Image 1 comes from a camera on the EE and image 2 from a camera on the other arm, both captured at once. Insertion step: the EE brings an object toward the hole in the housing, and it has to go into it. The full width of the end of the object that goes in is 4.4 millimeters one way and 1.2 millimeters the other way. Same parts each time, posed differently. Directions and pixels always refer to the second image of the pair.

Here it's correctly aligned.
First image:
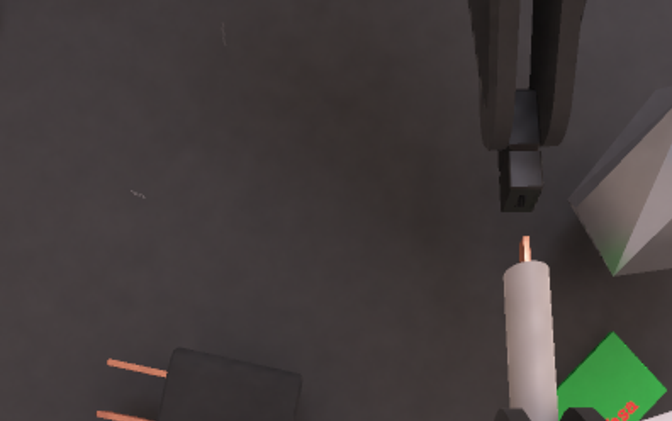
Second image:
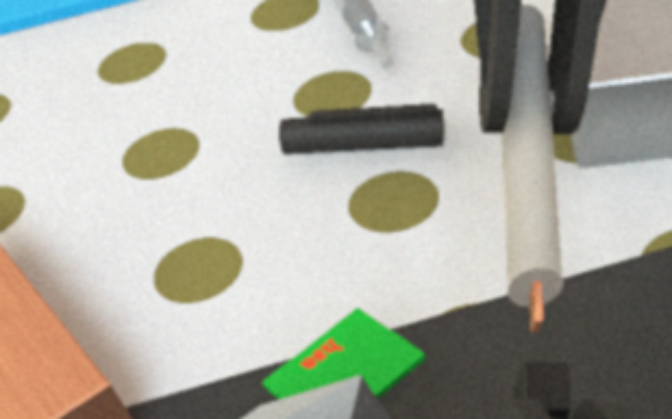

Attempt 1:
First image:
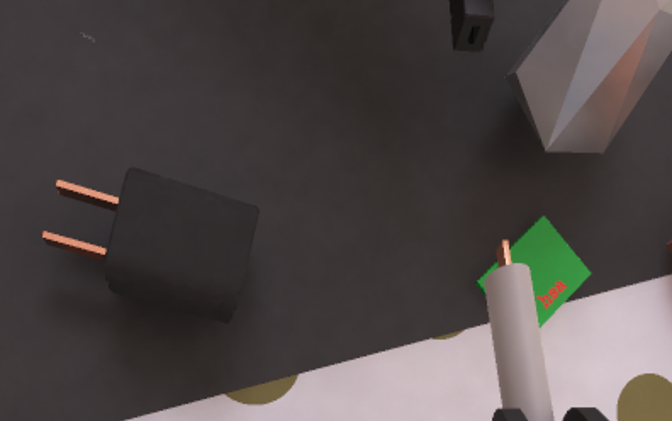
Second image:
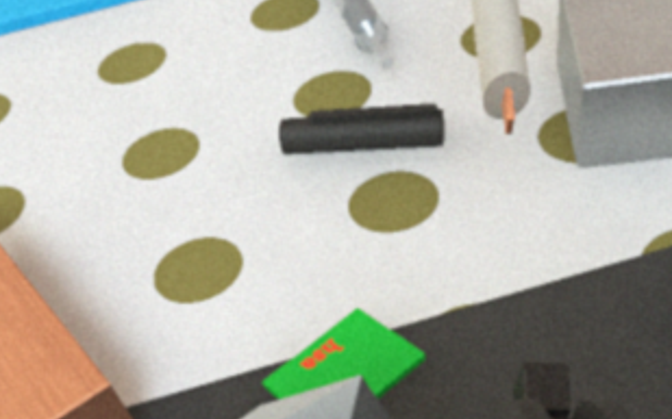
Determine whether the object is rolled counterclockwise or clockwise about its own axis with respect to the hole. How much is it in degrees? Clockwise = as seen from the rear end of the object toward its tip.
0 deg
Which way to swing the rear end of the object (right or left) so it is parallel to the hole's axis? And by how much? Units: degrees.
3 deg right
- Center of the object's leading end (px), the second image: (510, 127)
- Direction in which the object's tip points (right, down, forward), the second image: [0.02, 0.92, -0.38]

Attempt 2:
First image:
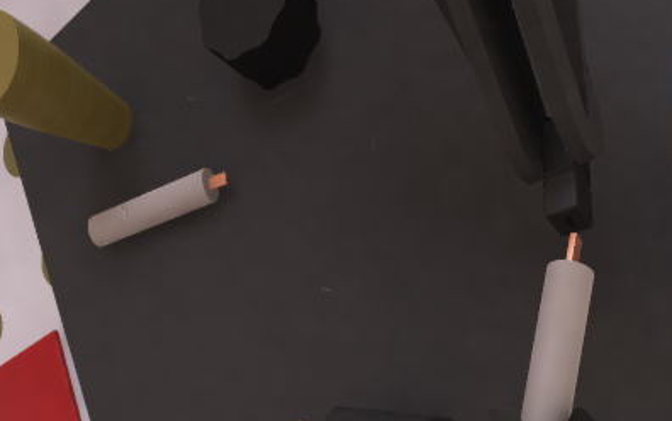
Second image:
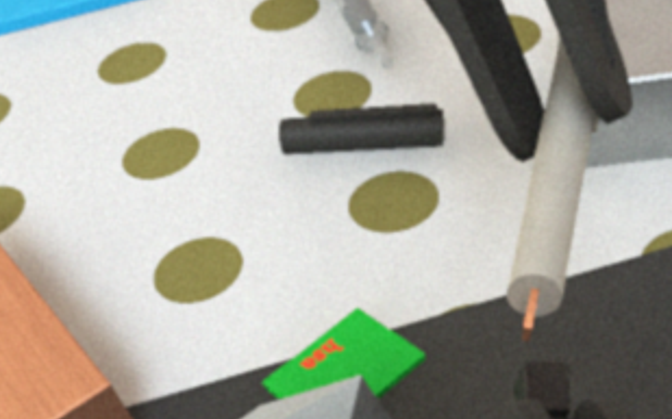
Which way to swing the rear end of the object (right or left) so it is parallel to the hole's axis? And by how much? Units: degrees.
12 deg left
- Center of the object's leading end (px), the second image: (526, 333)
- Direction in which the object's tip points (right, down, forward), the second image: [-0.25, 0.89, -0.38]
